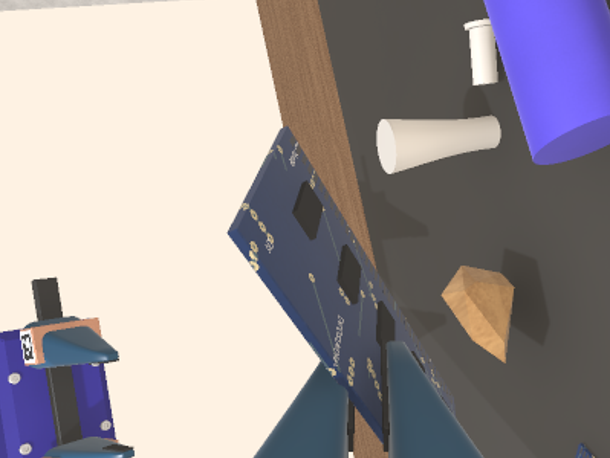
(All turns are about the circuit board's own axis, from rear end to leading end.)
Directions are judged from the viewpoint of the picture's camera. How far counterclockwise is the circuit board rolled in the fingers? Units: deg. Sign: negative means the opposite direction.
+28
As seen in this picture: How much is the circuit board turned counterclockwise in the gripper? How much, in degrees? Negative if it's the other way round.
+28
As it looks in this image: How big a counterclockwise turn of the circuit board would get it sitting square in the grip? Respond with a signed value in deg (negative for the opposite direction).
-28
